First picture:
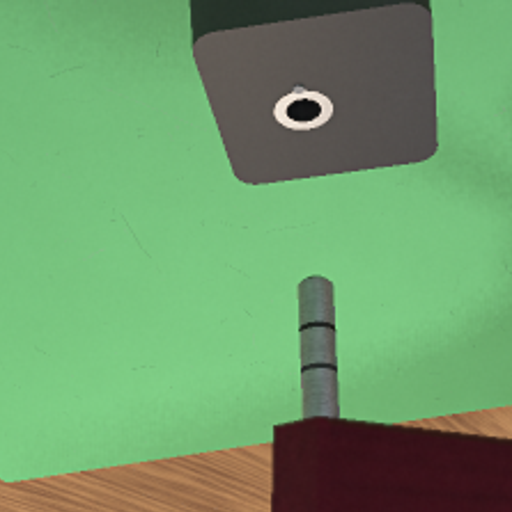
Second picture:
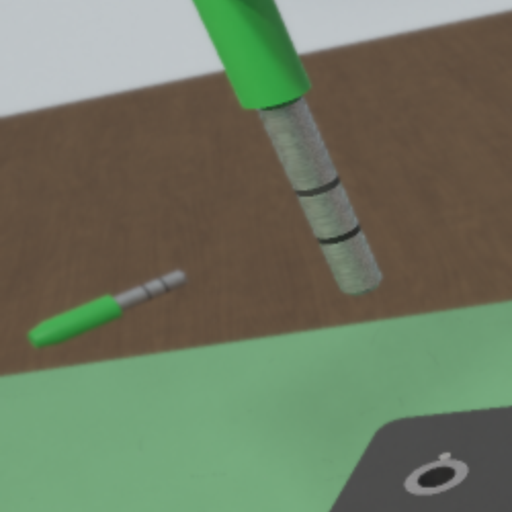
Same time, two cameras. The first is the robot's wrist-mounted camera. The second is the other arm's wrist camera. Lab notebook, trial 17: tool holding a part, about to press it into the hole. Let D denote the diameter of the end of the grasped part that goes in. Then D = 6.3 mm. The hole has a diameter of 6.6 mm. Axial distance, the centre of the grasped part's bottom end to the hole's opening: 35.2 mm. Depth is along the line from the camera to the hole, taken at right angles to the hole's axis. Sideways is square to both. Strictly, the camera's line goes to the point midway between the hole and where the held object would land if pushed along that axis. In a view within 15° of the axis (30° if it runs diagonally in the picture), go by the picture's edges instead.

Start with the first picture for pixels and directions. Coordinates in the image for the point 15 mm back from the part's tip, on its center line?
(318, 361)
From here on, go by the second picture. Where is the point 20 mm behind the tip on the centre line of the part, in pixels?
(307, 164)
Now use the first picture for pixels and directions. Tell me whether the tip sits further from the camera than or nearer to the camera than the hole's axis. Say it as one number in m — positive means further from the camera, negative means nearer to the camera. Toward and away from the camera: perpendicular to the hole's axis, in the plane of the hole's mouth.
0.000
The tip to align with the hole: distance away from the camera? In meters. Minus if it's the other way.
0.000
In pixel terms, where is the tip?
(315, 281)
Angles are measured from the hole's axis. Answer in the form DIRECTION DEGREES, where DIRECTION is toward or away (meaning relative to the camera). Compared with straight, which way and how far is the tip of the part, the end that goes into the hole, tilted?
toward 3.9
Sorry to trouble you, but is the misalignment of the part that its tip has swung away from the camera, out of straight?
No
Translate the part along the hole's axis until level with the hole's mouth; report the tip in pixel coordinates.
(300, 111)
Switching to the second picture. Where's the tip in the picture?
(363, 288)
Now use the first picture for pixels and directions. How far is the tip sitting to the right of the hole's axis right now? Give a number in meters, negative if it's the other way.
-0.001
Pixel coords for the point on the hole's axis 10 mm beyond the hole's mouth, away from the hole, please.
(307, 156)
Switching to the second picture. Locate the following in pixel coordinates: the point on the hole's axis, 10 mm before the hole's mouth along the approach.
(418, 427)
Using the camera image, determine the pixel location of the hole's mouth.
(436, 477)
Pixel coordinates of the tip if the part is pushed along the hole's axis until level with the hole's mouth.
(433, 478)
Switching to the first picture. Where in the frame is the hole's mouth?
(303, 110)
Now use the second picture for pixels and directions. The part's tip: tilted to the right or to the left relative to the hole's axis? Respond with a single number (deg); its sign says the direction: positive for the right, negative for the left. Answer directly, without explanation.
3.9
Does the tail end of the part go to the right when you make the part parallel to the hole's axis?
yes
